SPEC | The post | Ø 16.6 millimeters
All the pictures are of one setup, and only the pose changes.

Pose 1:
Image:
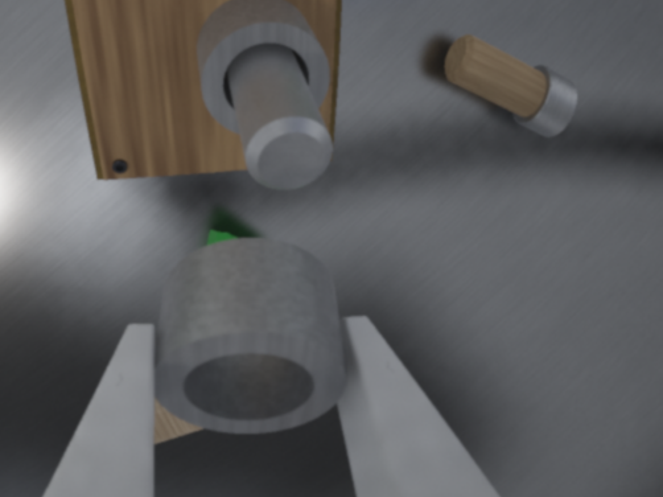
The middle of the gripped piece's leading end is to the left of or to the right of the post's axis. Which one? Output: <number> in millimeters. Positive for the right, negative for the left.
-12
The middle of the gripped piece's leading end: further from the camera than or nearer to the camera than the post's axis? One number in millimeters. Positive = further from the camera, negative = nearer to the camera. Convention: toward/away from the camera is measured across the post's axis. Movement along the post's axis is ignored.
13

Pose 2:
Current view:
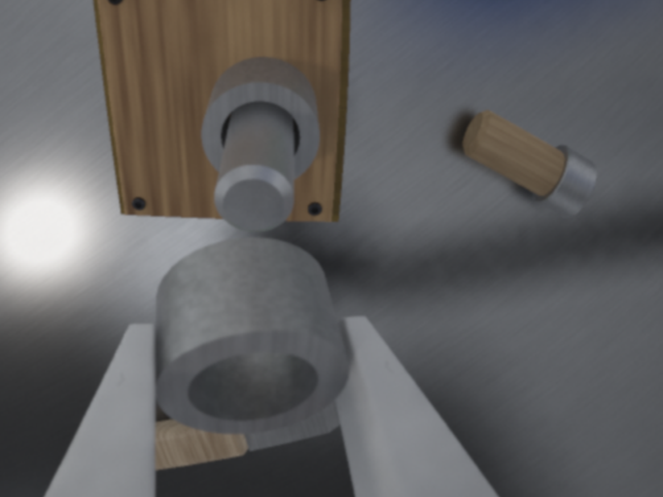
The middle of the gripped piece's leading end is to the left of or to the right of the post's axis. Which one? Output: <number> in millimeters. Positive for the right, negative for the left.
0
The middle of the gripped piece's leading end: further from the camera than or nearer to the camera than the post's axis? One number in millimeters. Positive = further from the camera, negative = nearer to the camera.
3

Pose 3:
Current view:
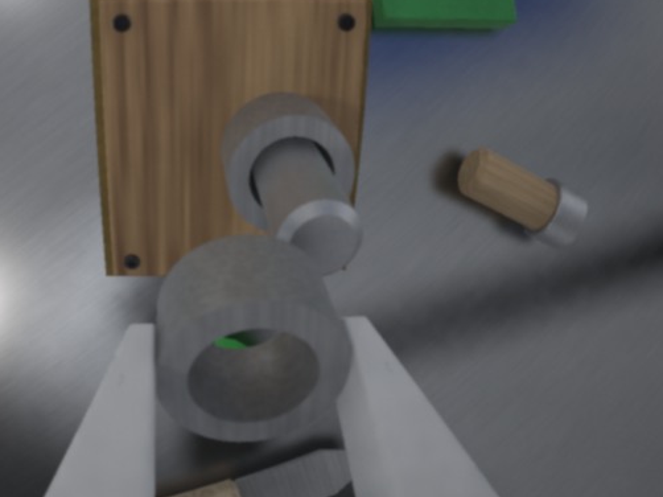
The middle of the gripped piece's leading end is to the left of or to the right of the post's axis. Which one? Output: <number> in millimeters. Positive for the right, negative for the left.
-17
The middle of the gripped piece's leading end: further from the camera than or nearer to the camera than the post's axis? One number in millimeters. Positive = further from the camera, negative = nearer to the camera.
3

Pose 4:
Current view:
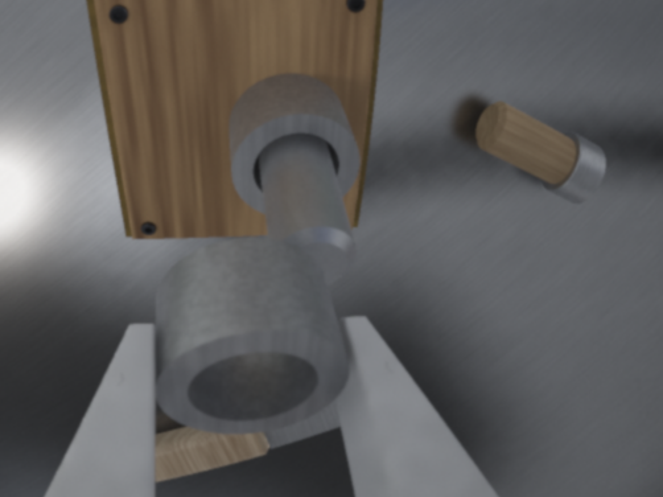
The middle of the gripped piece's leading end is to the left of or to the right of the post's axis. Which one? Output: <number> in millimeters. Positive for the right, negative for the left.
-14
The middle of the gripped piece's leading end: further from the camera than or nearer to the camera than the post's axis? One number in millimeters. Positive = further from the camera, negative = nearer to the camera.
-4

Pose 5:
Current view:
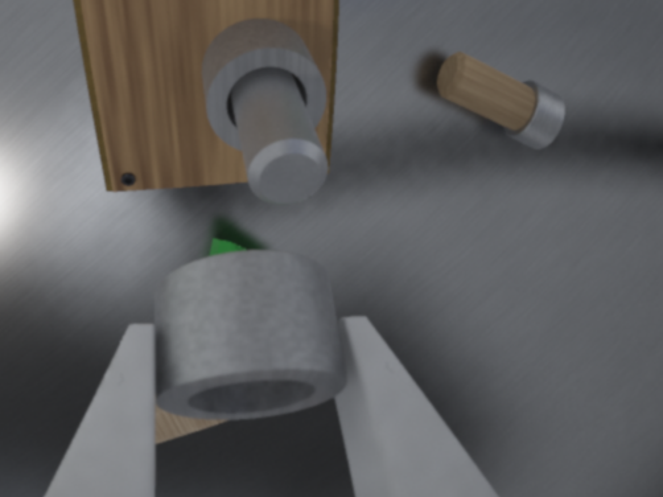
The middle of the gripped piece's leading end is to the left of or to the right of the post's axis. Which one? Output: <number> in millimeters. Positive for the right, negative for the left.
-13
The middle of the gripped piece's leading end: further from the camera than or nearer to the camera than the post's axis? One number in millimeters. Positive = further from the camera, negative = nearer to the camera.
1

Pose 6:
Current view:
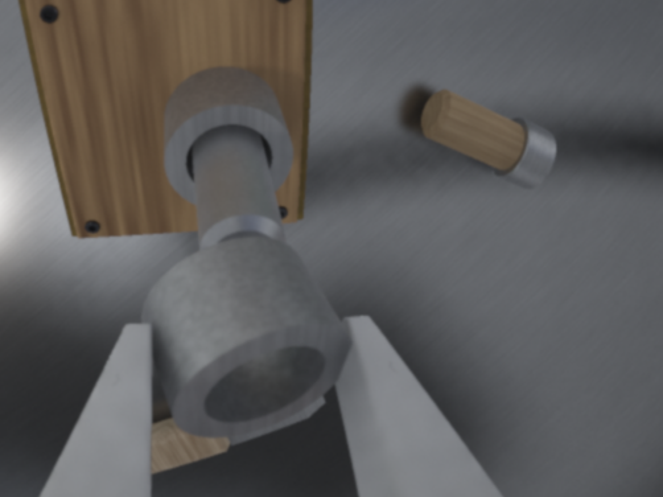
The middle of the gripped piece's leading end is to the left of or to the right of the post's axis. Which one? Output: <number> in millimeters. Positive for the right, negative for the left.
-4
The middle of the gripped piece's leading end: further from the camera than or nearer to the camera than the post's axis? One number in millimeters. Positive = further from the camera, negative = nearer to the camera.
-1

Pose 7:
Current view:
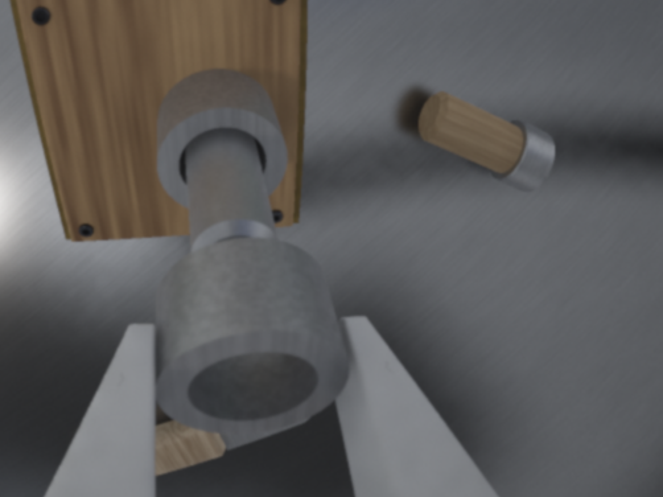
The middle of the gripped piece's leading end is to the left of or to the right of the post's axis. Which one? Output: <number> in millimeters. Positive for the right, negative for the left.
0
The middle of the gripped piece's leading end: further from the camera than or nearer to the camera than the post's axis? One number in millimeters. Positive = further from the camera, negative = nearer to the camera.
0

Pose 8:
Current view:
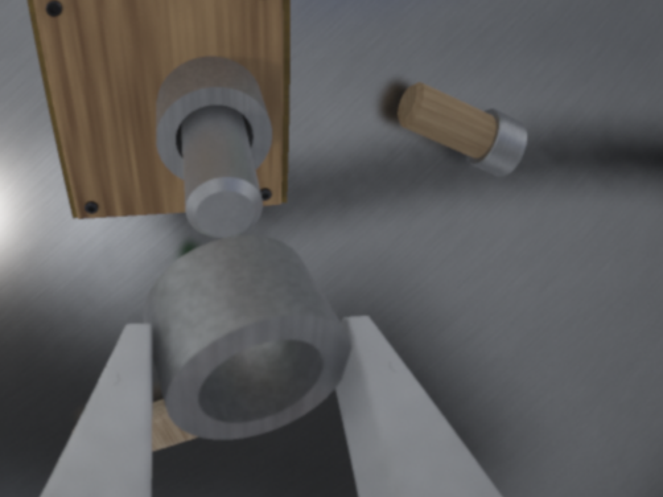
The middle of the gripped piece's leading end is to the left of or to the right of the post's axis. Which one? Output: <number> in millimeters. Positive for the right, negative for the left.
-2
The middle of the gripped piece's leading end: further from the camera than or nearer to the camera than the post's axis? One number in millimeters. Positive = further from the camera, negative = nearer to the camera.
-2
